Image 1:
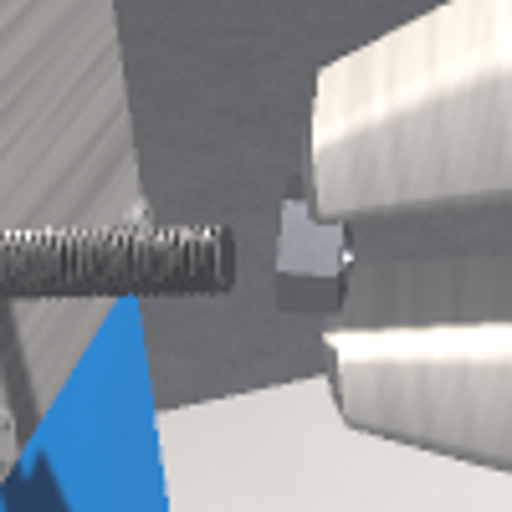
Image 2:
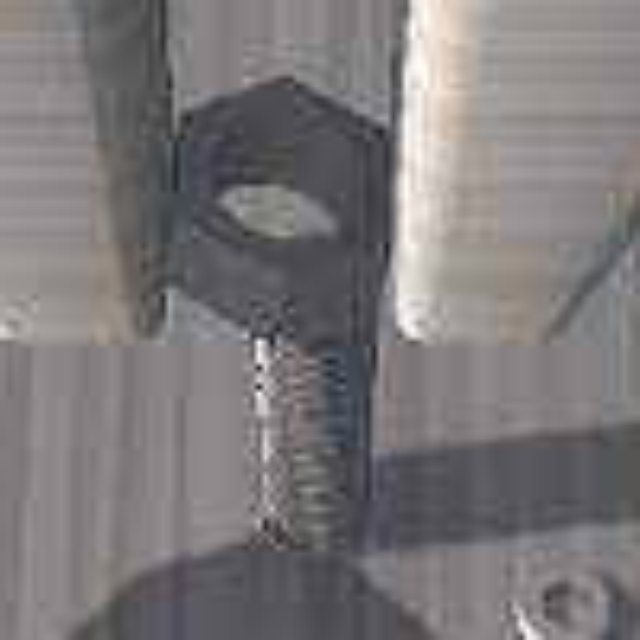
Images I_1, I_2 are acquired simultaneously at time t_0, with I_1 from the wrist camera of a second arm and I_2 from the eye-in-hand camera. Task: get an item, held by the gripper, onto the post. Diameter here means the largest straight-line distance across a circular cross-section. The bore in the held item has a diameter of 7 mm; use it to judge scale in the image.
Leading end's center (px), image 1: (282, 241)
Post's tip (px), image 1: (227, 258)
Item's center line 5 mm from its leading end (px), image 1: (345, 247)
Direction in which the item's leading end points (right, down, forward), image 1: [-0.98, -0.09, 0.20]
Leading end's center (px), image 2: (270, 247)
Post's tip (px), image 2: (317, 281)
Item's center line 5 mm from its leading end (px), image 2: (287, 175)
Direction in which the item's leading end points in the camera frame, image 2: [-0.15, 0.43, 0.89]
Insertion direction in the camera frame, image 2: [0.00, 0.39, 0.92]
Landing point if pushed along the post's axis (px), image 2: (270, 314)
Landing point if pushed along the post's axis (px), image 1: (219, 243)
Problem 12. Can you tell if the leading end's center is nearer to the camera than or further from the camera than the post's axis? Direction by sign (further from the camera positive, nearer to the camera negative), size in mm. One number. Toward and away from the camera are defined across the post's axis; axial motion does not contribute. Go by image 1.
-2.5
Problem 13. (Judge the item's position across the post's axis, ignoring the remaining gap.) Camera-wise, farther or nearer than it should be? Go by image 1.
Nearer
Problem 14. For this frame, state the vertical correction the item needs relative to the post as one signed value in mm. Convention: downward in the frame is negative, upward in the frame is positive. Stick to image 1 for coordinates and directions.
-1.3 mm
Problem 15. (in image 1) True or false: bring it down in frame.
True
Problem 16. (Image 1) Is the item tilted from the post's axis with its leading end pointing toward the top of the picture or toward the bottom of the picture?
Up
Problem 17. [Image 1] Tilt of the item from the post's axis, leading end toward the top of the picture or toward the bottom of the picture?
Up
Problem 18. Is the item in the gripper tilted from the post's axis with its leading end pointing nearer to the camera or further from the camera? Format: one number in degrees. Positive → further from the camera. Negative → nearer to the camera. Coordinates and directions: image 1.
-6
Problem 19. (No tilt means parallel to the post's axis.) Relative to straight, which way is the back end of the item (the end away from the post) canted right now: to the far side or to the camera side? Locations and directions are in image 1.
Far side
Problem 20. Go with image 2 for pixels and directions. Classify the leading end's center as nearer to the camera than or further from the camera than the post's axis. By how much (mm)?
Nearer, 1.8 mm
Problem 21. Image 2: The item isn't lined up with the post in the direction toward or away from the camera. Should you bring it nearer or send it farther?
Farther
